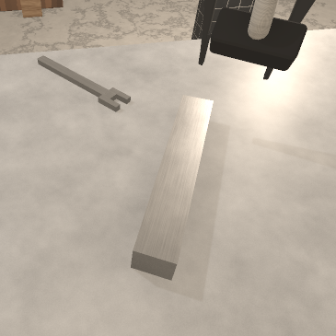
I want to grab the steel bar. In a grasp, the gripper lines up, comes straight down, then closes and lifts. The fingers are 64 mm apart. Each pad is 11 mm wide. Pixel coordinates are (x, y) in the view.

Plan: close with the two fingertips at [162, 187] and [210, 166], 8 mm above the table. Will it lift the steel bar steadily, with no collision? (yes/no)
no
